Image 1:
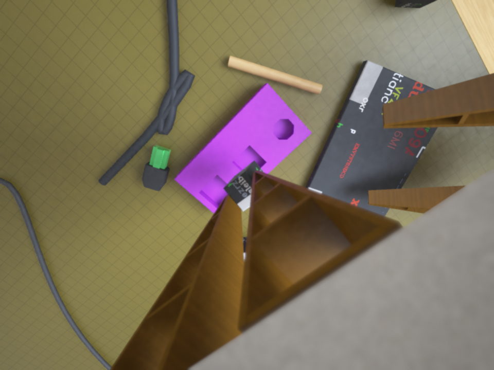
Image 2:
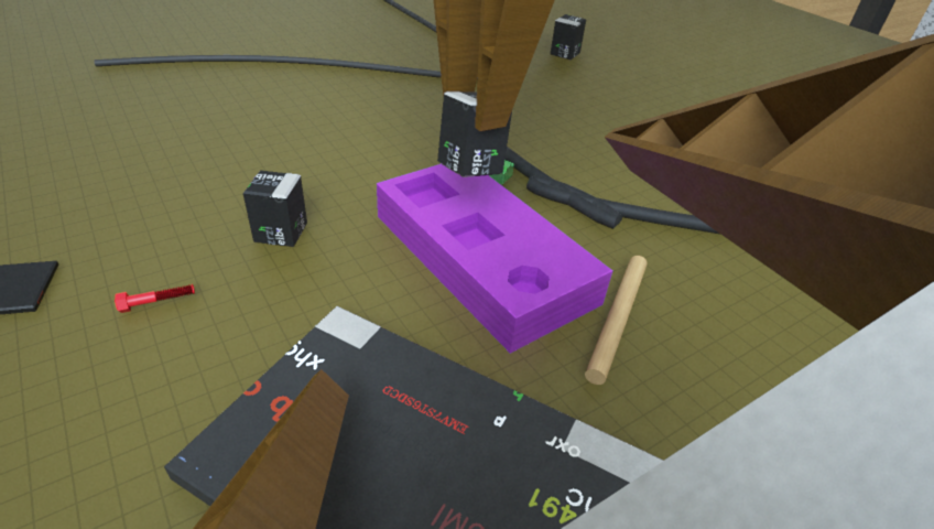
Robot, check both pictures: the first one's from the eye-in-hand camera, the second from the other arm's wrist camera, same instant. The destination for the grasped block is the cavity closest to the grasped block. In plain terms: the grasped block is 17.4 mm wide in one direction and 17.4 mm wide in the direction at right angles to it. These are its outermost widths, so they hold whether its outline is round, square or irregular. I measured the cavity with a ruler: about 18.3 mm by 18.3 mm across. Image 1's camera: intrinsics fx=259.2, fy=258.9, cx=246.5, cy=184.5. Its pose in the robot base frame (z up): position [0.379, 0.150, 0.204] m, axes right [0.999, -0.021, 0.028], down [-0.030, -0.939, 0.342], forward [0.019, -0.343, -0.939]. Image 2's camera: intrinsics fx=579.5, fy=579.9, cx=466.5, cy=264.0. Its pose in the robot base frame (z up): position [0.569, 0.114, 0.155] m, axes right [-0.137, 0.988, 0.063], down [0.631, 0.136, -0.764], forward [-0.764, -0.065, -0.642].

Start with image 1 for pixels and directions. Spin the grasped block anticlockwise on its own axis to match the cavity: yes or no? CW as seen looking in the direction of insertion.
yes

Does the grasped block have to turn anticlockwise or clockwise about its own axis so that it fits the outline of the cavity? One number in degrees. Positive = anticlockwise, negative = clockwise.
4

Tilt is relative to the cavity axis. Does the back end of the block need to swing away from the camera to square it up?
Yes

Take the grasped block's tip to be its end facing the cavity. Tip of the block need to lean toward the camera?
Yes

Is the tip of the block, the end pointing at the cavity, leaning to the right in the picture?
Yes

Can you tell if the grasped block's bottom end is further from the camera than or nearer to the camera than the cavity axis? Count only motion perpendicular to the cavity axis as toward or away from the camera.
further

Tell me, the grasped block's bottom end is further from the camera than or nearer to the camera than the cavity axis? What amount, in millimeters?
further, 3.3 mm

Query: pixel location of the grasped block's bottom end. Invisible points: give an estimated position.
[252, 178]

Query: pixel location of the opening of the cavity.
[249, 162]

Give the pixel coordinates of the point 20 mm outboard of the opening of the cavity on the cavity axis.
[250, 170]

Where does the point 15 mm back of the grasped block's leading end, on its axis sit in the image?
[248, 185]

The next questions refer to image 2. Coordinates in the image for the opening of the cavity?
[473, 230]

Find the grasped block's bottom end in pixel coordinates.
[469, 168]

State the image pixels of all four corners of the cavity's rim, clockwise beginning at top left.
[441, 225], [478, 212], [505, 235], [467, 250]

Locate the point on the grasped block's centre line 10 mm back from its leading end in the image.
[473, 141]

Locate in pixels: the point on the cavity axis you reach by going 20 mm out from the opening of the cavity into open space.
[477, 187]

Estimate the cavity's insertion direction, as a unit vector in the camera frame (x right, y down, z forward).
[-0.06, 0.76, 0.64]

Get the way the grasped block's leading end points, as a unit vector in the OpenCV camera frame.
[-0.12, 0.89, 0.44]

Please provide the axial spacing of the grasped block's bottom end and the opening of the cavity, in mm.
28.2 mm

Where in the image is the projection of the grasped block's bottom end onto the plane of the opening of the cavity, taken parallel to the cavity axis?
[464, 231]

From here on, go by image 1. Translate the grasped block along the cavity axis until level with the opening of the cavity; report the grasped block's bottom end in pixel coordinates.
[251, 166]

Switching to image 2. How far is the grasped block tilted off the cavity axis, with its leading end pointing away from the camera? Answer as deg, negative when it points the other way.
-14

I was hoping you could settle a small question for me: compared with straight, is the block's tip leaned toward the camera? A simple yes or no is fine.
Yes
